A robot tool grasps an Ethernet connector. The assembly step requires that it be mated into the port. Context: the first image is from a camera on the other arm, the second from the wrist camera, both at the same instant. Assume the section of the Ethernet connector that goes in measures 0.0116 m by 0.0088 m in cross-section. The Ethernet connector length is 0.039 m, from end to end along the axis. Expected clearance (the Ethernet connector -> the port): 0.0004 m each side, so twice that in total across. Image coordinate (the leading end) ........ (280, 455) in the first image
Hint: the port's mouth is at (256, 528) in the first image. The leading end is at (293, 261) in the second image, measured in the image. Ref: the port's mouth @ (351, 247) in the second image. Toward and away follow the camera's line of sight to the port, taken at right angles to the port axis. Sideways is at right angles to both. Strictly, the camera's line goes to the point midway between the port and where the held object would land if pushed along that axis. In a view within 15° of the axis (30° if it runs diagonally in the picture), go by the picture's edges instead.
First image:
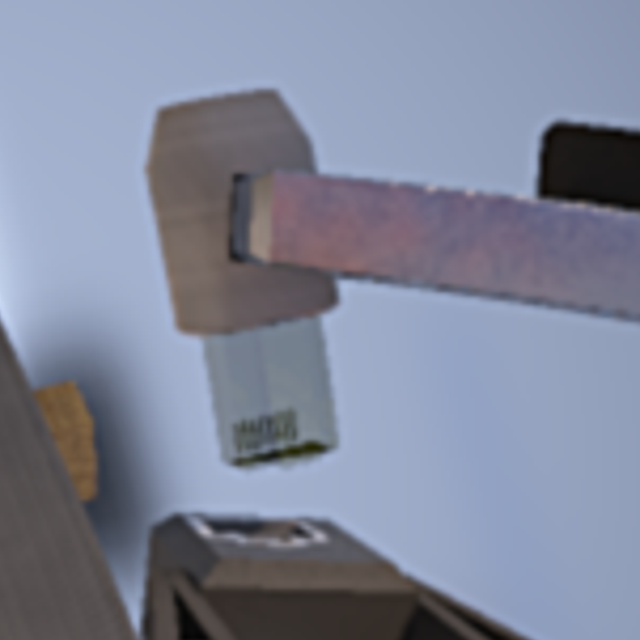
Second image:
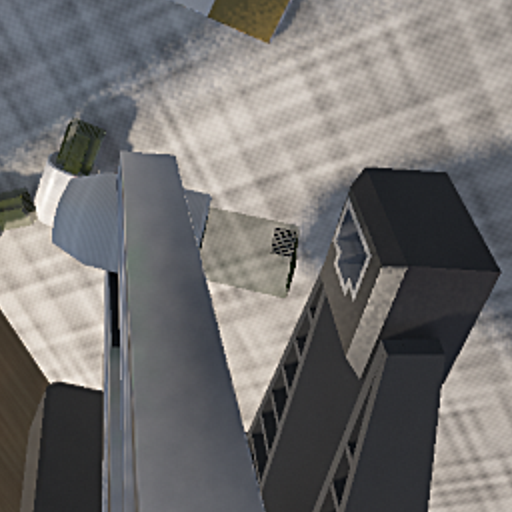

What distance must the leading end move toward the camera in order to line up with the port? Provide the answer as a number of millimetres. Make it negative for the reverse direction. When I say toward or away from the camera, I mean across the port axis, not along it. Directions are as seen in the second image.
1.3

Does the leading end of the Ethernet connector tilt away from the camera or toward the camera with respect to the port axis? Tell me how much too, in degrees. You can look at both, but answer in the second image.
toward, 12 degrees

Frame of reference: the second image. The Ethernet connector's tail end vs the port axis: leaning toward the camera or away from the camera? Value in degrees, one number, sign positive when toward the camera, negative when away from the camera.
-12

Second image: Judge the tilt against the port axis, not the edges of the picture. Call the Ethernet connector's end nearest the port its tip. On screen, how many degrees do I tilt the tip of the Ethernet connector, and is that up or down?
9°, up

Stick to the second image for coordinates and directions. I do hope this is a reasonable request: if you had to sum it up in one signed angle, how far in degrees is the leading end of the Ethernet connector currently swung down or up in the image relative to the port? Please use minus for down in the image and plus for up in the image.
-9°

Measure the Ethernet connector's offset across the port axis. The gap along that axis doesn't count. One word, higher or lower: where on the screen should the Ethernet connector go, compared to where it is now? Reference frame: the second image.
higher
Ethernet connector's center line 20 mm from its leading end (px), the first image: (251, 273)
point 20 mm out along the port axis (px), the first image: (273, 350)
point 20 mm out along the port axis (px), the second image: (228, 239)
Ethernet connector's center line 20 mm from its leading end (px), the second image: (171, 234)
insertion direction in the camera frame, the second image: [1.00, 0.07, 0.04]
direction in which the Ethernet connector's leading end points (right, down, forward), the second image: [0.96, 0.21, -0.17]
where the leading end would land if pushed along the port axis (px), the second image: (347, 265)
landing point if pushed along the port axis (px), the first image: (271, 535)

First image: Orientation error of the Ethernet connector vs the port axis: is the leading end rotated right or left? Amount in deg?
right, 14 degrees

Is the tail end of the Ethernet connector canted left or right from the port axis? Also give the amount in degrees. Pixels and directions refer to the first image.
left, 14 degrees
